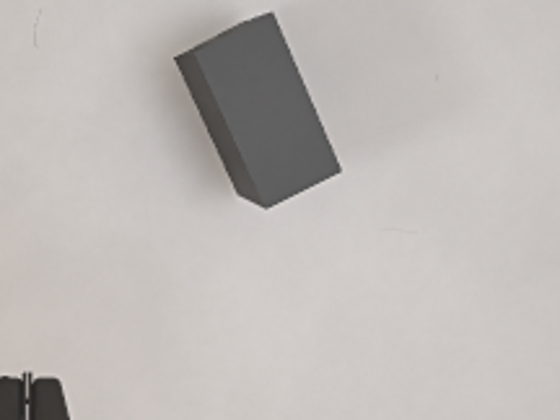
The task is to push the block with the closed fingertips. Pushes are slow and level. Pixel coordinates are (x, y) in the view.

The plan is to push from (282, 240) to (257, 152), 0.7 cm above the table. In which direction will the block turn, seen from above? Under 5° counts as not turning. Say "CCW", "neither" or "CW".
neither
